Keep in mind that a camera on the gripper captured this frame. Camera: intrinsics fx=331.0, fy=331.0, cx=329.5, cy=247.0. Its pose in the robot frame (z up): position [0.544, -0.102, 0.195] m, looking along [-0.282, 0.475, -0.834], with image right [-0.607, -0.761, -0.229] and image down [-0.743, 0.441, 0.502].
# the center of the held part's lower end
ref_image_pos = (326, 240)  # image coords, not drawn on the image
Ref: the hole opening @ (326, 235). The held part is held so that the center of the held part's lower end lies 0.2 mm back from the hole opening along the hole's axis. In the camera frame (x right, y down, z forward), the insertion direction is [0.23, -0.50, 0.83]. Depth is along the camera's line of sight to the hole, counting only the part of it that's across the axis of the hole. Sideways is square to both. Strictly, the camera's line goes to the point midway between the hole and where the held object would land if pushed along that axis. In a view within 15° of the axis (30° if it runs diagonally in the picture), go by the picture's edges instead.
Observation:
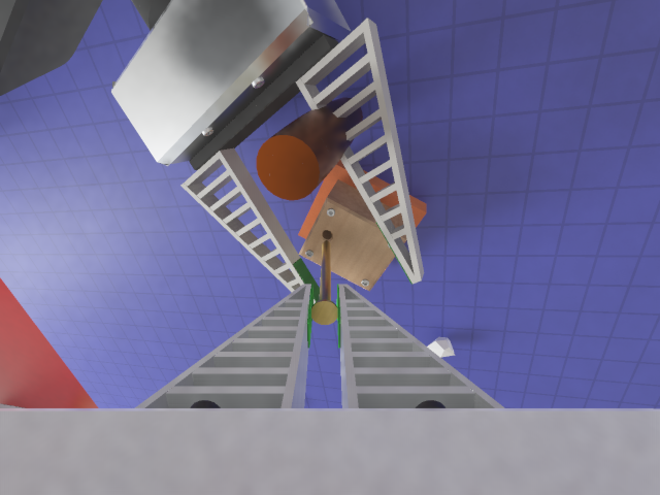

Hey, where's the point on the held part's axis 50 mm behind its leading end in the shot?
(325, 283)

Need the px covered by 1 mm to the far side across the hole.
1.6

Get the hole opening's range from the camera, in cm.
17.9 cm

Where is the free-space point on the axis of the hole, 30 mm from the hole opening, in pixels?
(311, 266)

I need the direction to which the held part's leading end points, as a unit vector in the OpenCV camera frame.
[0.00, -0.36, 0.93]

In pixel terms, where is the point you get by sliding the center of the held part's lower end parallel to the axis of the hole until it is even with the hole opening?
(326, 240)

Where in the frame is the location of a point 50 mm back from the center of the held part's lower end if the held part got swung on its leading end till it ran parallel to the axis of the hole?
(298, 298)

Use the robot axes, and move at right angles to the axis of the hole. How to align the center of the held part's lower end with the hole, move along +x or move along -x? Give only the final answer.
+x

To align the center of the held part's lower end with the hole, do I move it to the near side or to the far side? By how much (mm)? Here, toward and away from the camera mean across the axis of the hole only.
Near side, 2.6 mm

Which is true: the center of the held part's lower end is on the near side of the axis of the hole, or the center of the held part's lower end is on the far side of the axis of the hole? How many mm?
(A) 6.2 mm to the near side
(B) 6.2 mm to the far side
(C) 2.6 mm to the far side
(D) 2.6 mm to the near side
C

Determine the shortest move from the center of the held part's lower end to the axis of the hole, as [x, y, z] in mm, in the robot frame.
[2.2, -1.8, 0.0]

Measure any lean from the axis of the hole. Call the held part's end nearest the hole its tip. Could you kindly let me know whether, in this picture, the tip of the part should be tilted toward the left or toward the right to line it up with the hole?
The tip should be tilted toward the right.

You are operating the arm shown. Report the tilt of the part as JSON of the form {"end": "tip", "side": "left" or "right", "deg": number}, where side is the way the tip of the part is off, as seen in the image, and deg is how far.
{"end": "tip", "side": "left", "deg": 8.1}

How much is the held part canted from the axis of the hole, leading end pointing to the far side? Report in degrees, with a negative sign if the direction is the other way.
14.3

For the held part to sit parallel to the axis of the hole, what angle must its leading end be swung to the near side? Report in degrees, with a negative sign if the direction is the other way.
14.3

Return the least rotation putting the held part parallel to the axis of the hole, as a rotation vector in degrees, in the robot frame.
[-16, 0, 0]

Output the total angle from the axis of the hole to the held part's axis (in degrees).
16.4°
